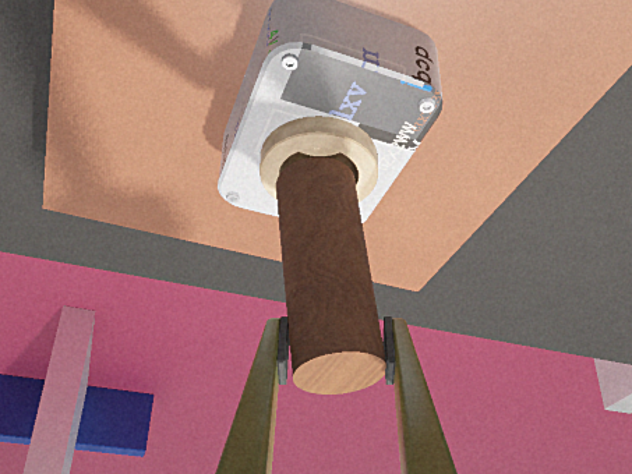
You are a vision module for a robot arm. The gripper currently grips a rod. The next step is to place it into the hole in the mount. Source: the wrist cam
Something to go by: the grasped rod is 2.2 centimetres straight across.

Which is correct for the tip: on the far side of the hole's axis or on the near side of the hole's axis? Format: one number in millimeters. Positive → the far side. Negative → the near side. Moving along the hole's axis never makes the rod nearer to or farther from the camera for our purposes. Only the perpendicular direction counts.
+0.8

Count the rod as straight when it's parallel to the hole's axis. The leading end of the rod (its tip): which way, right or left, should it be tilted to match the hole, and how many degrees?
Right, 6.5°

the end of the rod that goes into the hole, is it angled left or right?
left

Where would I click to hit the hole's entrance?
[318, 176]

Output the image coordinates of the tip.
[315, 185]

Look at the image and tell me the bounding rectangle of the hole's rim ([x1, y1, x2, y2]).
[278, 147, 359, 202]

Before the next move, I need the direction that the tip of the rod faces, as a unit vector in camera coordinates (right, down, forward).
[-0.11, -0.85, 0.52]

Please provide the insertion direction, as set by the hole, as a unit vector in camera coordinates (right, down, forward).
[0.00, -0.86, 0.52]

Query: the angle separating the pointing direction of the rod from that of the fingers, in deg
18.4 degrees

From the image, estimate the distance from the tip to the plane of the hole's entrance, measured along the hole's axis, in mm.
2.4 mm

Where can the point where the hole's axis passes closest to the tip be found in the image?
[318, 183]

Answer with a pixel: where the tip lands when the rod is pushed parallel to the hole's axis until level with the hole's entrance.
[315, 178]

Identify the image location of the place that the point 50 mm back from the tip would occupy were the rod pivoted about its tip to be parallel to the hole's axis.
[312, 346]
